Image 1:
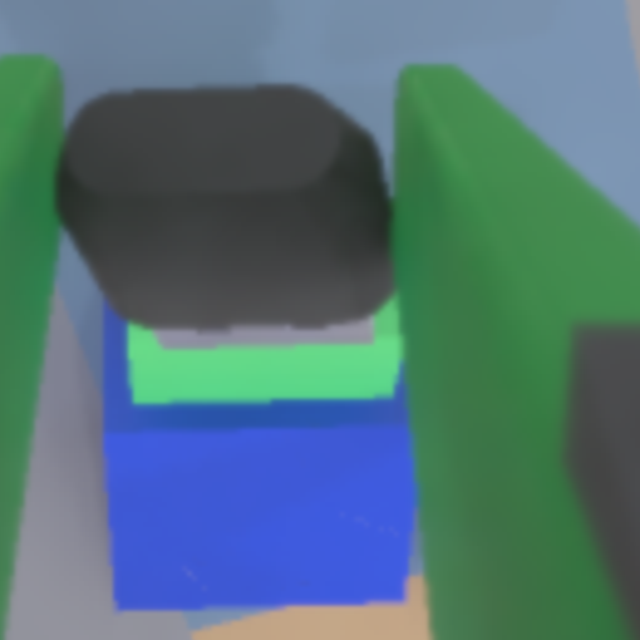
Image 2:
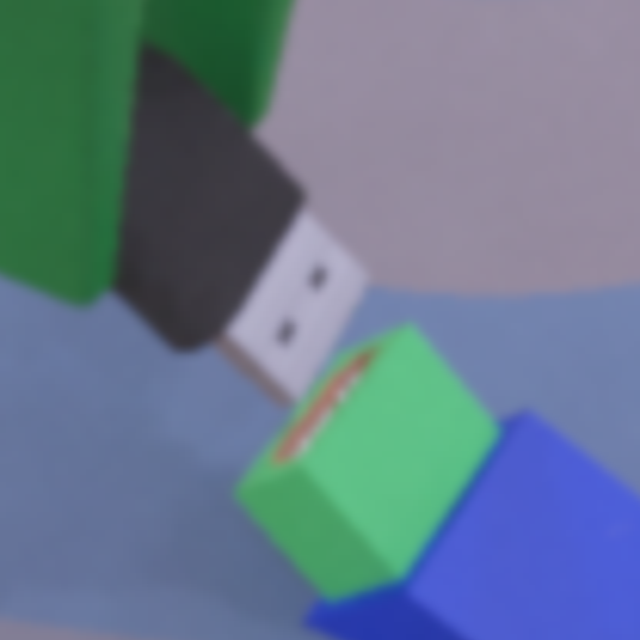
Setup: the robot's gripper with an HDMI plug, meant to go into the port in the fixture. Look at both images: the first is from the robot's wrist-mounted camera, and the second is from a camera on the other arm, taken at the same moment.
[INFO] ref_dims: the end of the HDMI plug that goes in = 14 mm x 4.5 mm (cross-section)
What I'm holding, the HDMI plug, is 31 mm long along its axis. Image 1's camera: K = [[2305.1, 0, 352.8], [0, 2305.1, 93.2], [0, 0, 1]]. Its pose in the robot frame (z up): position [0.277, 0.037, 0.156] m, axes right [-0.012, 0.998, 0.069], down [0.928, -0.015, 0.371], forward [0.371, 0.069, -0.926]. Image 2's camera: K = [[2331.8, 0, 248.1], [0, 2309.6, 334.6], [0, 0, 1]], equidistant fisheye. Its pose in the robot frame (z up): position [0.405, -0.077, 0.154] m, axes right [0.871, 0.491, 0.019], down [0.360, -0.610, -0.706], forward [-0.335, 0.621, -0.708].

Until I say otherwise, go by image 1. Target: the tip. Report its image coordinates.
(268, 314)
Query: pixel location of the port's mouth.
(265, 275)
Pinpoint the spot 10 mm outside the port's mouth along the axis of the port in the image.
(268, 218)
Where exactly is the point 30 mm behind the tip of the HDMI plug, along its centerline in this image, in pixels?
(203, 144)
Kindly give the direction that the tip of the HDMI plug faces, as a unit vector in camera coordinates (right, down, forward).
[0.08, 0.40, 0.91]
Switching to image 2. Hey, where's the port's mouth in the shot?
(322, 406)
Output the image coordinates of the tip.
(319, 346)
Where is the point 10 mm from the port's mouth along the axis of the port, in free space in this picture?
(245, 318)
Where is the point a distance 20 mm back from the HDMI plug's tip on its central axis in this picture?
(150, 179)
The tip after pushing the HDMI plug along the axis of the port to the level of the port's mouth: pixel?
(358, 391)
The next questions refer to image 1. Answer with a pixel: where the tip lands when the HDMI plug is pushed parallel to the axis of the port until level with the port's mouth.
(267, 341)
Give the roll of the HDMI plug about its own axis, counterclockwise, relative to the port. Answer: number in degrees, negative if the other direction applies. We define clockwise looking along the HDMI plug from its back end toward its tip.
-2
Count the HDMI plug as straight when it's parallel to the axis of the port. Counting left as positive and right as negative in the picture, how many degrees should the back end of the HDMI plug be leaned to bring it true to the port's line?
-8°
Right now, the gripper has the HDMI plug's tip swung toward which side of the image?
Right
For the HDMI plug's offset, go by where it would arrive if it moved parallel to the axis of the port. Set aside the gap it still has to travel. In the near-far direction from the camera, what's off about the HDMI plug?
It's too near the camera.
